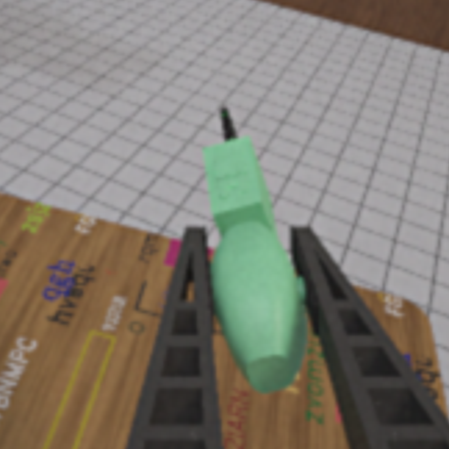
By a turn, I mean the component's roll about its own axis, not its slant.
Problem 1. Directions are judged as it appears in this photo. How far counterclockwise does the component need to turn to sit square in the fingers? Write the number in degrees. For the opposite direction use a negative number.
-17.4
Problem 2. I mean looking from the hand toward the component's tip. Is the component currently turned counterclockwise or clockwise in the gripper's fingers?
Counterclockwise
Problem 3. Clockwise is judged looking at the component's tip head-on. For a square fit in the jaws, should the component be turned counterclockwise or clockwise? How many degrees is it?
17.4° counterclockwise
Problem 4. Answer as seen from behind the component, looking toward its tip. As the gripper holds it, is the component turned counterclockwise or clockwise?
Counterclockwise
